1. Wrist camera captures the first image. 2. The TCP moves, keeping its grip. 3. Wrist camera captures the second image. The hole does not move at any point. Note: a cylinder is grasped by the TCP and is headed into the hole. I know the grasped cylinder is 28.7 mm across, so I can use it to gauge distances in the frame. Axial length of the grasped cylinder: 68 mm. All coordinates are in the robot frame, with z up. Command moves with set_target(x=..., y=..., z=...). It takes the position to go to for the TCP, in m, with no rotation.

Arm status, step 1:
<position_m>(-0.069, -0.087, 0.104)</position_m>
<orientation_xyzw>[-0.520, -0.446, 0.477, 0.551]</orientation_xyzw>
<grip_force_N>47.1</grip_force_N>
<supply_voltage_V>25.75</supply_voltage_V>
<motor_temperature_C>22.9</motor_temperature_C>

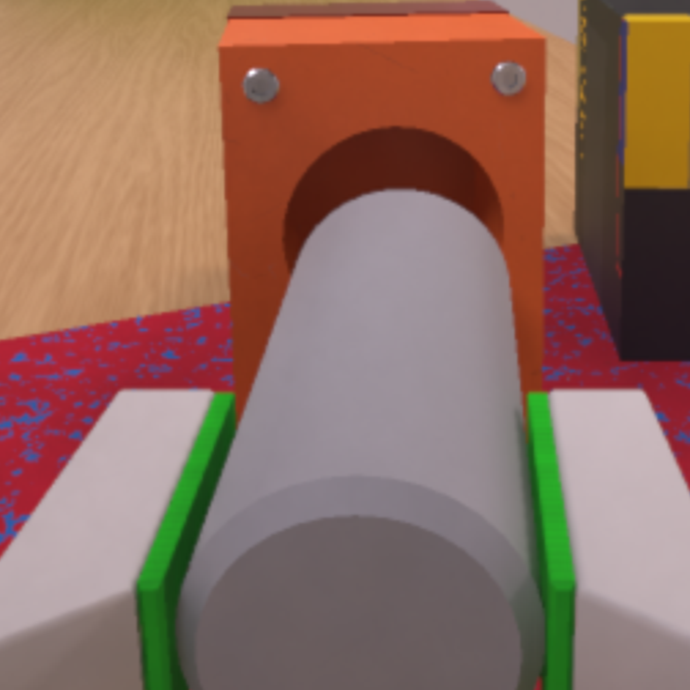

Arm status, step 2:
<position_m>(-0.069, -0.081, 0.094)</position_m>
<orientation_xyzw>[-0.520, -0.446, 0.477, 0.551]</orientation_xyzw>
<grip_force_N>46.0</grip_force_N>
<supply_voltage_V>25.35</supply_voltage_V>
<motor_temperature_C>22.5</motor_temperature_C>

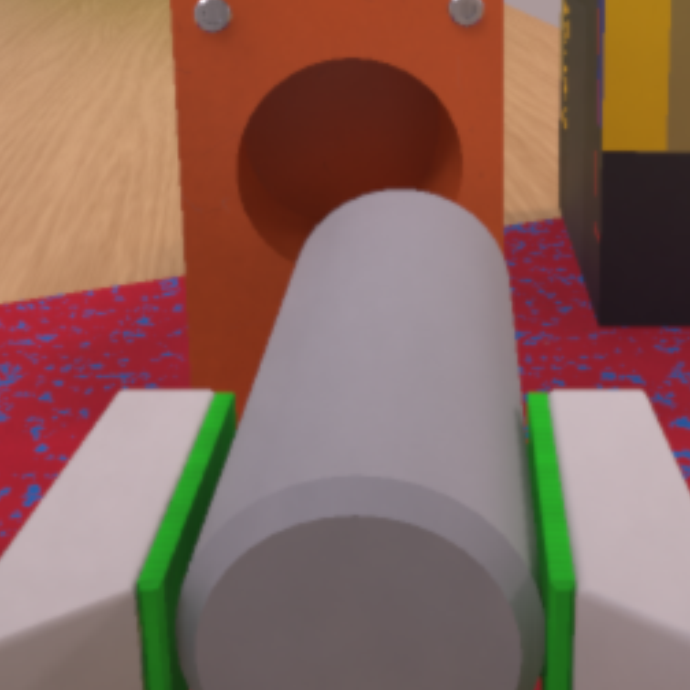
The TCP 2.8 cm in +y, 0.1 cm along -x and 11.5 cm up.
set_target(x=-0.070, y=-0.053, z=0.209)

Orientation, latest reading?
[-0.520, -0.446, 0.477, 0.551]
